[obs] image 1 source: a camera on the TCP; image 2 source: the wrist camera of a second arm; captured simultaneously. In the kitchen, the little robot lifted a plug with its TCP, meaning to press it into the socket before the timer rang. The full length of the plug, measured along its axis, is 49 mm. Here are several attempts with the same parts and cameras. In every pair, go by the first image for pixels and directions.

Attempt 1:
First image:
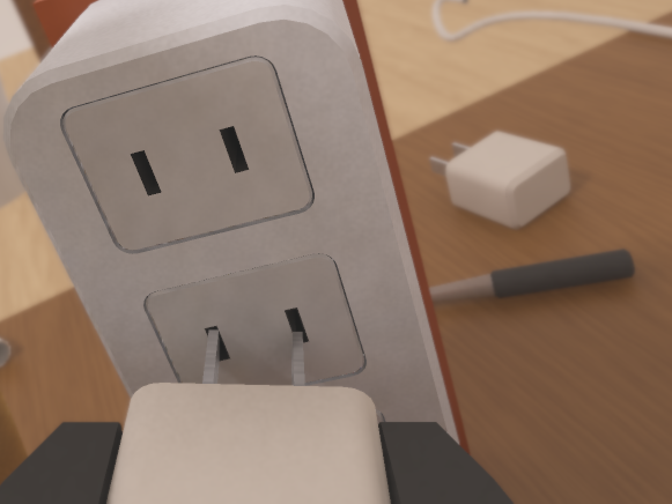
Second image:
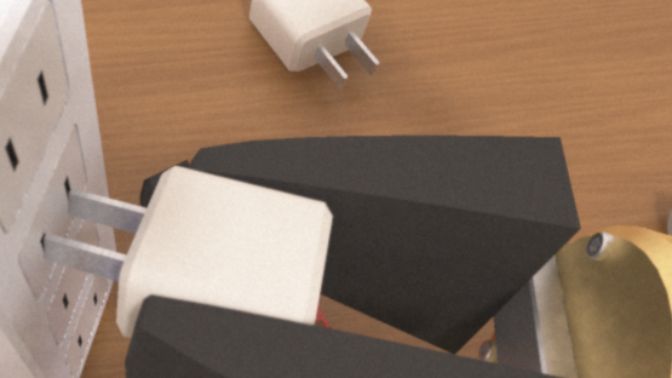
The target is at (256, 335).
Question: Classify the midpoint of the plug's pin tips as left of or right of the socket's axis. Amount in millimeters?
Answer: 0.2 mm left
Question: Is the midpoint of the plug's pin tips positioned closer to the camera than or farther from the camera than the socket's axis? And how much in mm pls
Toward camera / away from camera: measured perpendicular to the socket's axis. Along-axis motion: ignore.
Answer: 1.9 mm farther
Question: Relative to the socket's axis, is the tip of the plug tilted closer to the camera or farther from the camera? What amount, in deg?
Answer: 0°
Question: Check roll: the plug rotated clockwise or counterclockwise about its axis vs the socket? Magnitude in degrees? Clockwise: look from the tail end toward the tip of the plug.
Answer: 17° clockwise
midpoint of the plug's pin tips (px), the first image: (255, 345)
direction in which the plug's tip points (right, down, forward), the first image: [0.03, -0.45, 0.89]

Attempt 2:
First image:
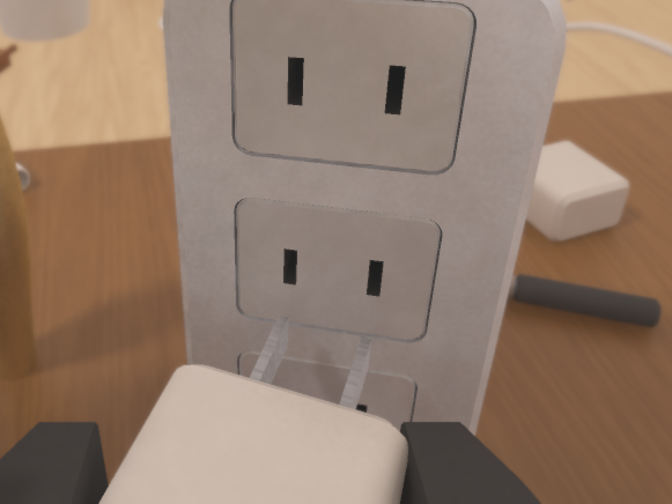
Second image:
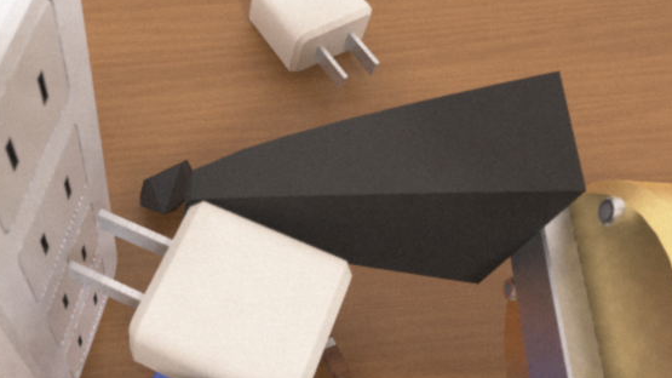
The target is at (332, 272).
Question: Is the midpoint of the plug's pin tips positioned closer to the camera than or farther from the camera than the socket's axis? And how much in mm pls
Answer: 9.1 mm farther
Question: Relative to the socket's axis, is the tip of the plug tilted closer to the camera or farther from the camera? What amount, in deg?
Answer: 3° closer
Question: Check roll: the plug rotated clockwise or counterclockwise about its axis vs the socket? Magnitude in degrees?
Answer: 0°
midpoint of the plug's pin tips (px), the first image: (324, 339)
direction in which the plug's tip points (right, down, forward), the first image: [0.35, -0.52, 0.78]

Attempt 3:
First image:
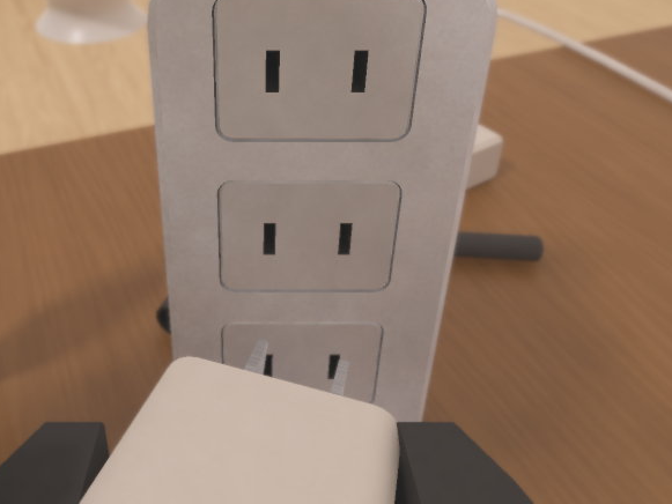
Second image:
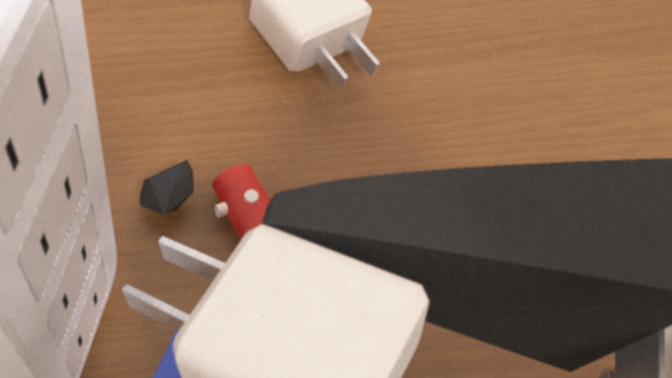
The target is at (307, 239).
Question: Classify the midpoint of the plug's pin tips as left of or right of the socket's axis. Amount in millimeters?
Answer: 2.8 mm left
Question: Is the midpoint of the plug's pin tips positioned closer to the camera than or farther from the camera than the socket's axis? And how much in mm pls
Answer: 10.4 mm farther
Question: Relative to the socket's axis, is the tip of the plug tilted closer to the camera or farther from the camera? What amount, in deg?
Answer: 17° farther
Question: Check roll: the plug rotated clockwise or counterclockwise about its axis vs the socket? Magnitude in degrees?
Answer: 5° clockwise
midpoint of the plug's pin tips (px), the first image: (300, 366)
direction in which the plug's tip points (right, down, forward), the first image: [0.26, -0.28, 0.92]

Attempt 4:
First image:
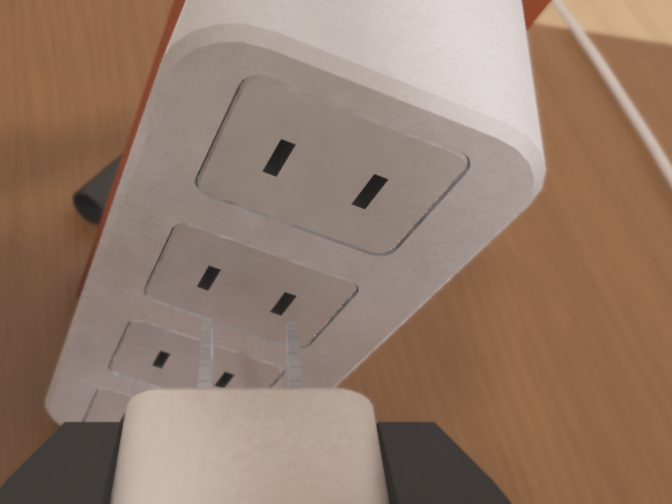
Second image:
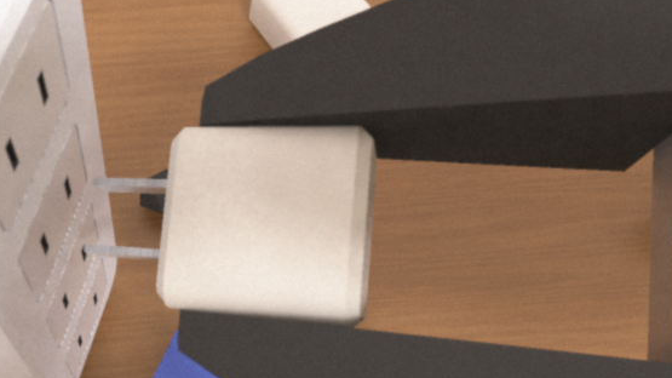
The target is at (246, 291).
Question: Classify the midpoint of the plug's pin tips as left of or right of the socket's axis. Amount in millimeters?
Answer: 1.9 mm right
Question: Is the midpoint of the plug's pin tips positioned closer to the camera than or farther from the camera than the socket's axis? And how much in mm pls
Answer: 0.8 mm farther
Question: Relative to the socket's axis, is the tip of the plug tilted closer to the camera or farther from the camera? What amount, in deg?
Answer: 15° farther
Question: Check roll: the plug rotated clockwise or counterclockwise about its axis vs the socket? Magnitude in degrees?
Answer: 21° counterclockwise
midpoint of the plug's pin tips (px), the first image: (249, 335)
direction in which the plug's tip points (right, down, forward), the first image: [0.00, -0.53, 0.85]

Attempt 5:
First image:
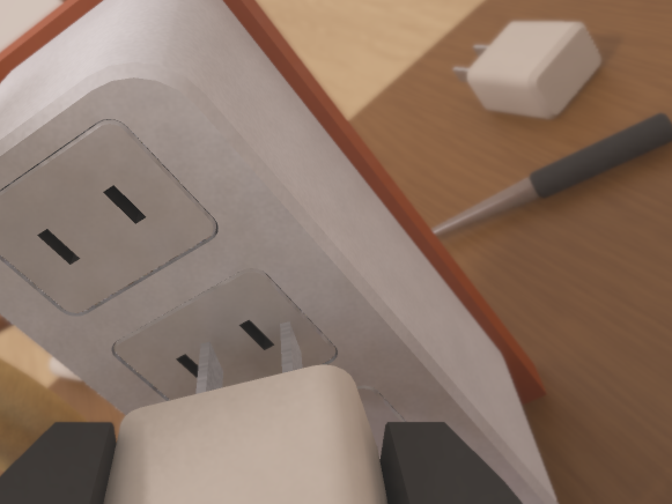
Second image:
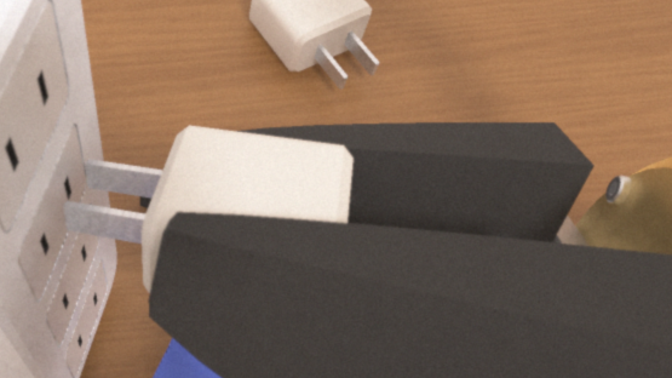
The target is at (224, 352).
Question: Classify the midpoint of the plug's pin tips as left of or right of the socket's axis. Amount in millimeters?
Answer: 4.1 mm right
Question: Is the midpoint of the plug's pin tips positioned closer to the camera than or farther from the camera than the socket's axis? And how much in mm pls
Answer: 3.7 mm closer
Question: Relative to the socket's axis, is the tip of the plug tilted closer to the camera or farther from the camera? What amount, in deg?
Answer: 6° farther
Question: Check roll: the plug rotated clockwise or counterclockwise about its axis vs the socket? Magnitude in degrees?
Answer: 18° clockwise
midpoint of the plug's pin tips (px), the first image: (251, 346)
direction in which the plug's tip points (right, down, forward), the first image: [0.01, -0.44, 0.90]

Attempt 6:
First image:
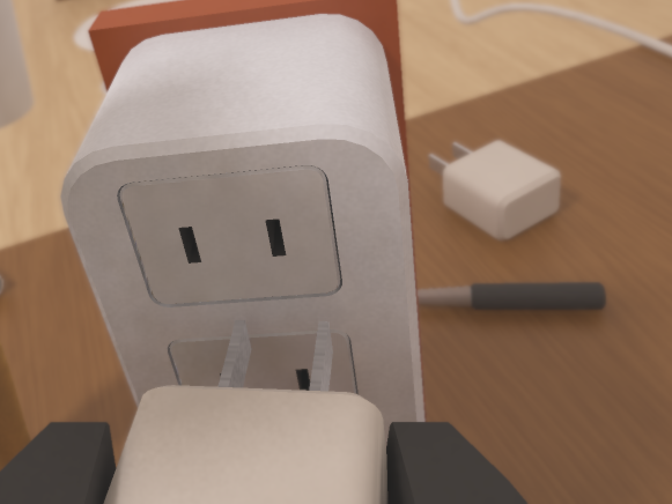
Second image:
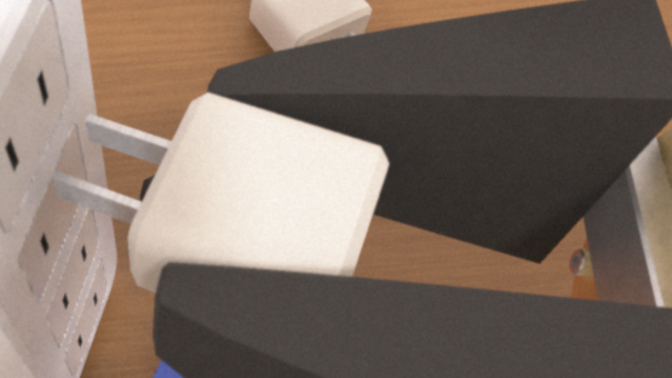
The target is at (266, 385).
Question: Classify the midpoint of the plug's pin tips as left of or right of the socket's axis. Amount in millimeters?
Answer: 2.3 mm right
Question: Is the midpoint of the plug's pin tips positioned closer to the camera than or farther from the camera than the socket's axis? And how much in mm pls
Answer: 15.7 mm closer
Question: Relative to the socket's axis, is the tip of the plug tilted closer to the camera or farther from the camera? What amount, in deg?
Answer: 1° closer
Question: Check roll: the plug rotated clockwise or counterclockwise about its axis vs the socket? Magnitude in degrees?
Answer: 1° clockwise
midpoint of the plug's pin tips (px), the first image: (284, 333)
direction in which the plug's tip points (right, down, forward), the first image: [0.18, -0.55, 0.82]
